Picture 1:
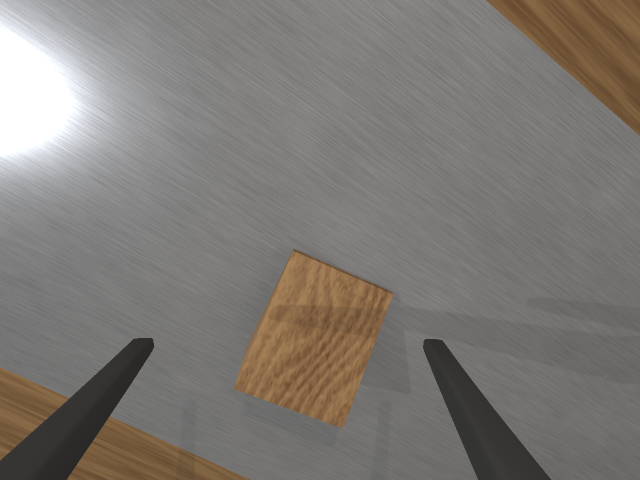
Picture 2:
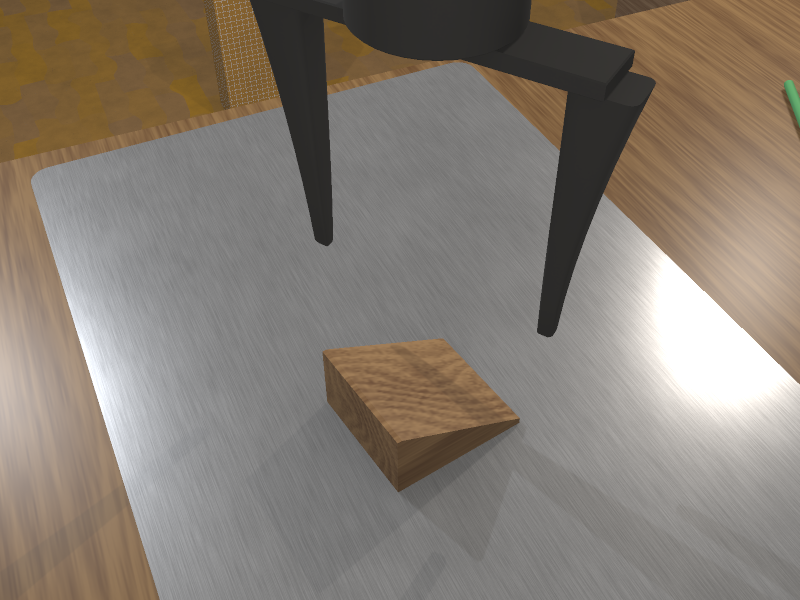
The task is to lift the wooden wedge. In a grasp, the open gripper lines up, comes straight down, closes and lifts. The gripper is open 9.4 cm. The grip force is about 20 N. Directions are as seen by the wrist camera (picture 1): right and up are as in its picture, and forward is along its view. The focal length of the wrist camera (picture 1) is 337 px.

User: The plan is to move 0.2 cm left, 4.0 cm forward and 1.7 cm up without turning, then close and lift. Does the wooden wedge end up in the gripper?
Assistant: No
